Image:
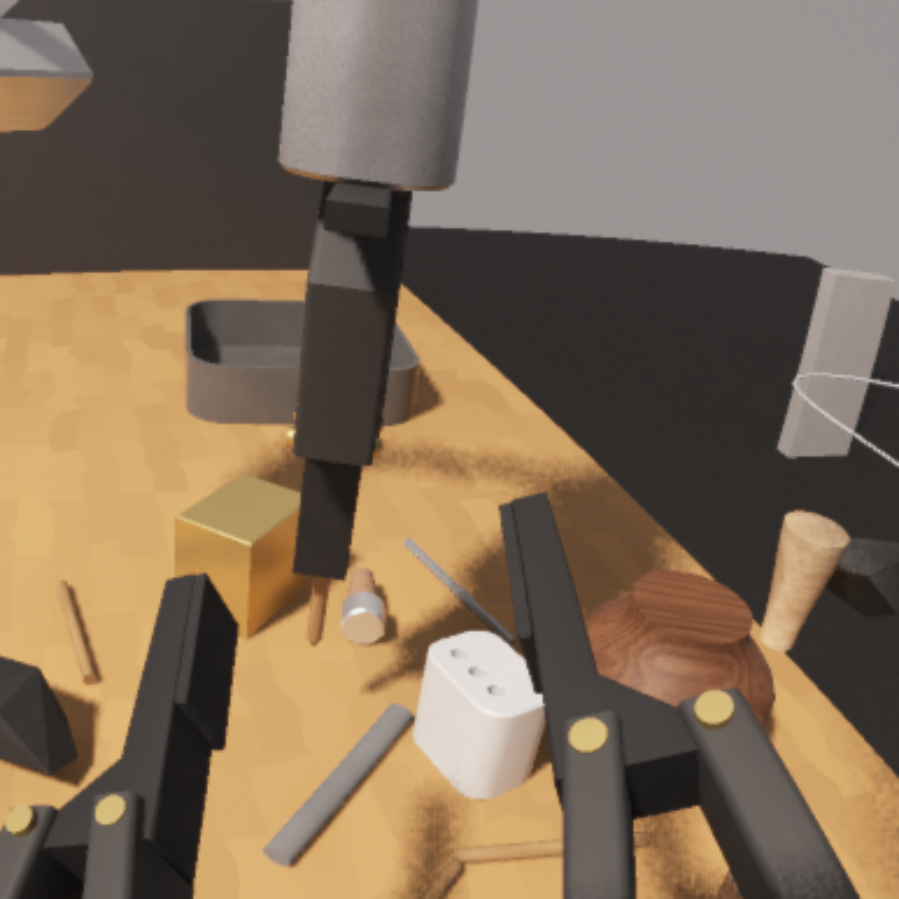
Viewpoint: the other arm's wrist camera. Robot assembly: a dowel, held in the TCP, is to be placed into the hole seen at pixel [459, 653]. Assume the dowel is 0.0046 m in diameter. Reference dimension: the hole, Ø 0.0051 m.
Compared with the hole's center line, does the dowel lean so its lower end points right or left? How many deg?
2° left
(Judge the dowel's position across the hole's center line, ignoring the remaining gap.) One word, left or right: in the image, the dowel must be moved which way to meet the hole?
right
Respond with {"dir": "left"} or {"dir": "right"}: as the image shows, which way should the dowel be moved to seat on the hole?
{"dir": "right"}
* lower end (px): x=313, y=645
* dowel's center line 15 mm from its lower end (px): x=319, y=602
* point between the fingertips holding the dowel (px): x=322, y=557
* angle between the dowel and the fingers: 0°
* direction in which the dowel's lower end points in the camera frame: [-0.08, 0.88, 0.47]
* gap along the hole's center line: 0.02 cm
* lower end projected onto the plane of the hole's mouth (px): x=313, y=645
